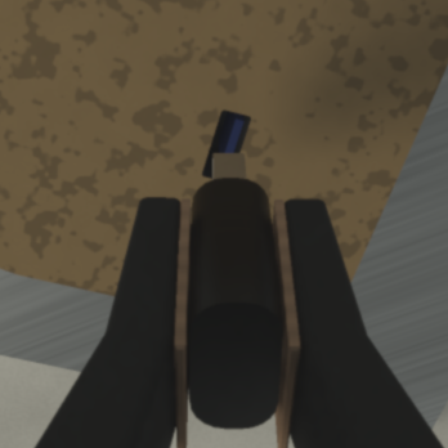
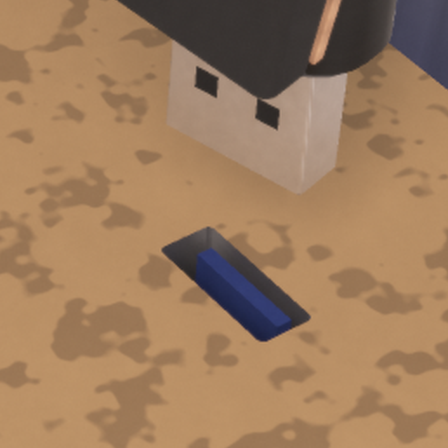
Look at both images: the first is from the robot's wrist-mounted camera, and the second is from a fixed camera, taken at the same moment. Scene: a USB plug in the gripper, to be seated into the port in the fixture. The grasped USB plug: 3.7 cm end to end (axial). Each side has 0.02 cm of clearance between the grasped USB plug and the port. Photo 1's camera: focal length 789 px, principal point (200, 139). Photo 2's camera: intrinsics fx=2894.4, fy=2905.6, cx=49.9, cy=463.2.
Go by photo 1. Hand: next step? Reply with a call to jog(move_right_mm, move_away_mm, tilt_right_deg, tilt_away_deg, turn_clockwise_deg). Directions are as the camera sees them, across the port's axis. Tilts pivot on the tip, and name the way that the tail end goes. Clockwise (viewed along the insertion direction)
jog(0.0, 0.0, 0, 0, 15)
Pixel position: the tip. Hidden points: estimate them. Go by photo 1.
(227, 189)
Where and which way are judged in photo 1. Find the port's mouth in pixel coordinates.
(226, 147)
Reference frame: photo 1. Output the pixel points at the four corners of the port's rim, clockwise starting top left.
(221, 109), (252, 116), (230, 183), (200, 176)
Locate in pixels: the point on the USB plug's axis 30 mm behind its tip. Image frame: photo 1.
(233, 326)
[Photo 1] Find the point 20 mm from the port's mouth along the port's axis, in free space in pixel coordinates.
(228, 214)
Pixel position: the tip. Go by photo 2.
(249, 146)
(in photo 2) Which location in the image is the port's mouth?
(235, 283)
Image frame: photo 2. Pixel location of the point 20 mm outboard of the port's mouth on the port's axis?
(257, 68)
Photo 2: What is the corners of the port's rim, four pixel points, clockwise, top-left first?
(158, 249), (210, 225), (313, 318), (261, 344)
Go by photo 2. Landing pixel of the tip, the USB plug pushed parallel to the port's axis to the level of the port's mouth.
(235, 283)
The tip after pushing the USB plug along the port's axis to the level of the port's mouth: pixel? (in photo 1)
(226, 147)
